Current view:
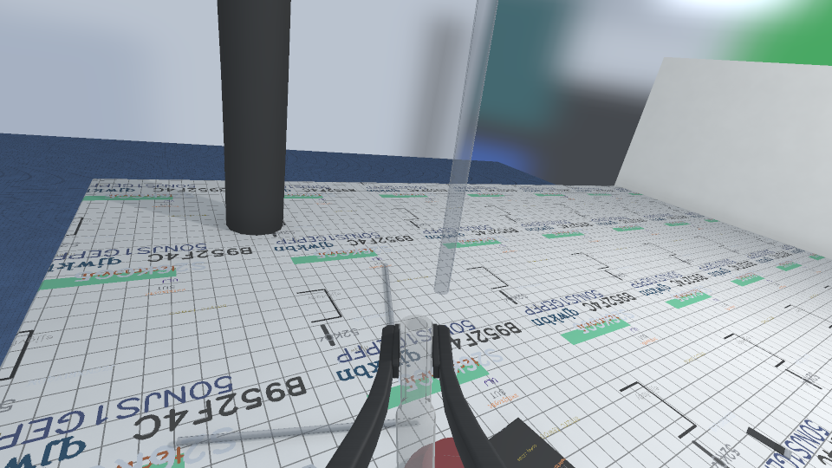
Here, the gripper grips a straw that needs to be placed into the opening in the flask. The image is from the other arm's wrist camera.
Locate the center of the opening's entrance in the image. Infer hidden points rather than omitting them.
(416, 324)
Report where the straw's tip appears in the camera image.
(441, 290)
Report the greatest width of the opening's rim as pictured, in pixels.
23
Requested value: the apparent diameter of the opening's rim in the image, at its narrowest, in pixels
14
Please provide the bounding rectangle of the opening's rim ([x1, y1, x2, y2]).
[404, 317, 427, 331]
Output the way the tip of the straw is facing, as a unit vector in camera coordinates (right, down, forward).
[-0.10, 0.89, 0.45]
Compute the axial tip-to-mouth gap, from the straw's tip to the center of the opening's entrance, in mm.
10.6
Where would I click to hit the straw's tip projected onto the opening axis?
(416, 293)
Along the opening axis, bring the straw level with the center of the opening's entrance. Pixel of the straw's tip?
(440, 320)
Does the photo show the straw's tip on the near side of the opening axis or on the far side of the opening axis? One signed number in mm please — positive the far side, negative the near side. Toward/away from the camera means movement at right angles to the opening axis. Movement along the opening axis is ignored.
+2.0
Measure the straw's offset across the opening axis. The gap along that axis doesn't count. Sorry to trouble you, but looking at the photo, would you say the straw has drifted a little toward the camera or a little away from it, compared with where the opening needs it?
away
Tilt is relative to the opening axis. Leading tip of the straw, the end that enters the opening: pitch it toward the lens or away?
Toward the lens
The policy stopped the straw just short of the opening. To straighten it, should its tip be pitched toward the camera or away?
Its tip should be pitched toward the camera.
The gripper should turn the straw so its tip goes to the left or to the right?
So the tip goes to the right.
